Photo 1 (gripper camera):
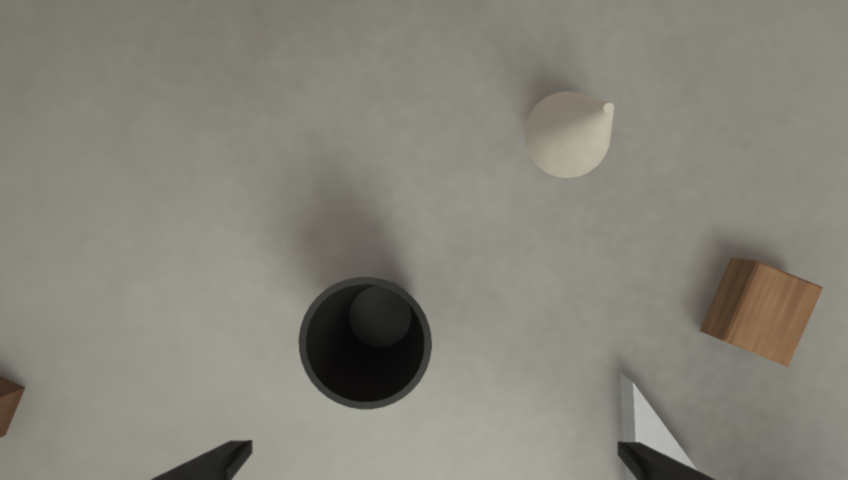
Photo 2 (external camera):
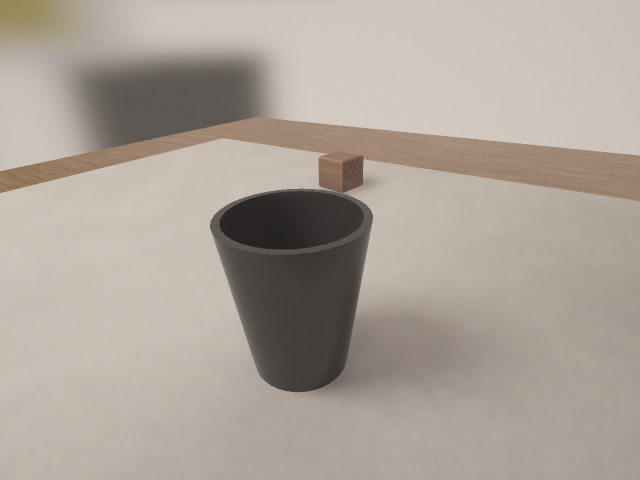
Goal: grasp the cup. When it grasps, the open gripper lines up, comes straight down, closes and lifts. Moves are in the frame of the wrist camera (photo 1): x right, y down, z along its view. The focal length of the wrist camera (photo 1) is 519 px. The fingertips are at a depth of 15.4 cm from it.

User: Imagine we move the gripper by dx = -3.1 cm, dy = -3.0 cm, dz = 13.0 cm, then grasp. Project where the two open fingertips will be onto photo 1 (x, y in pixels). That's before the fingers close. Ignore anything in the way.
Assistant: (274, 297) and (471, 297)

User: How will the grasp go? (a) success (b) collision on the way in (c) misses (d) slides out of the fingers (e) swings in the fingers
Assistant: a
